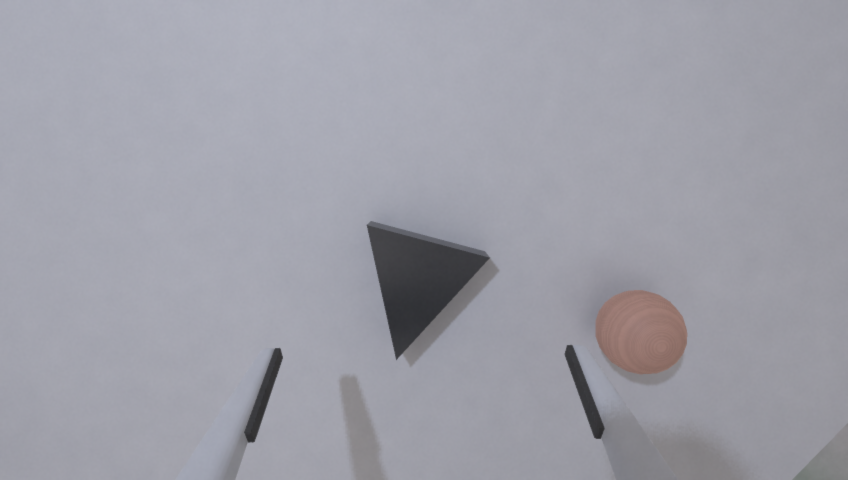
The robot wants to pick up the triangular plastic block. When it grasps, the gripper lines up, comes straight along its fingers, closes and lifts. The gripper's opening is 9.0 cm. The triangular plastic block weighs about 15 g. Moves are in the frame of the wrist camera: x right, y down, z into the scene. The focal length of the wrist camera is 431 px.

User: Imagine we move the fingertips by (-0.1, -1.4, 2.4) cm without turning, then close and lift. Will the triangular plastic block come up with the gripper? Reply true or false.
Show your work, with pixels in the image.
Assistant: Open fingertips: (300, 298) and (541, 296)
Their height above the table: 2.0 cm
Way in: clear.
Between the pads: nothing. They close 0.6 cm short of it.
Answer: false
